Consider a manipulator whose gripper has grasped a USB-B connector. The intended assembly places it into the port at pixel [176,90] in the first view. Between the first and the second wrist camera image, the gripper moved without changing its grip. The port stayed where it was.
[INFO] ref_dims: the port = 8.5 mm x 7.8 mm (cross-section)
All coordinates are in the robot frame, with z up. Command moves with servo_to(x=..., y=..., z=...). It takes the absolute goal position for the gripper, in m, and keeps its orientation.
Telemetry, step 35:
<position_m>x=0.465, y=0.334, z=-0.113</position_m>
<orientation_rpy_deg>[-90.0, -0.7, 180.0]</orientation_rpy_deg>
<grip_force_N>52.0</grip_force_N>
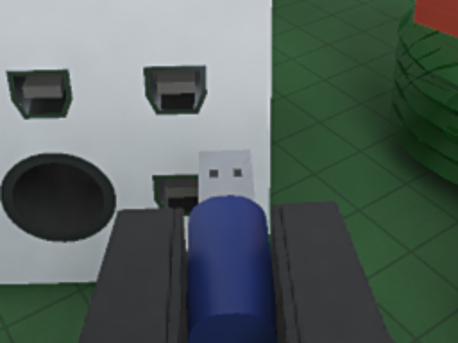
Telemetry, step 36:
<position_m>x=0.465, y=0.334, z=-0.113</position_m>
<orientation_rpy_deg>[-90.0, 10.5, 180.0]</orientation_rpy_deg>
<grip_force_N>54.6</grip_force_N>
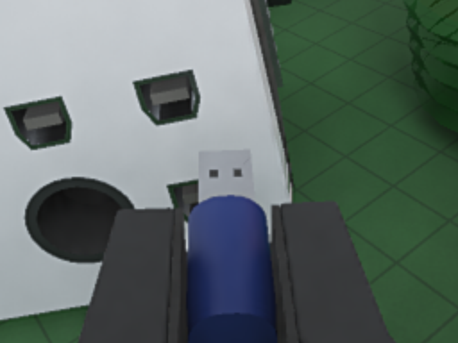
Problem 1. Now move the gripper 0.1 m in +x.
servo_to(x=0.565, y=0.334, z=-0.113)
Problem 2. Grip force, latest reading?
54.6 N
